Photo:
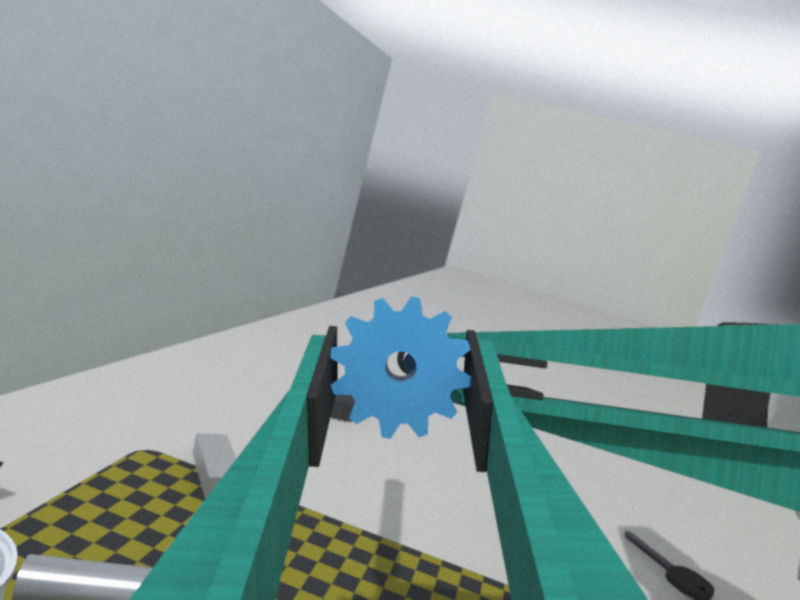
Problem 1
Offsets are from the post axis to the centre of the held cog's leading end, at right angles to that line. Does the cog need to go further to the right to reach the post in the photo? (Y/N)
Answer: Y
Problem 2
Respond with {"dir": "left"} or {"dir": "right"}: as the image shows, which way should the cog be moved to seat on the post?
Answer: {"dir": "right"}
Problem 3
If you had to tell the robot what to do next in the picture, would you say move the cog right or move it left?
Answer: I'd say move it right.
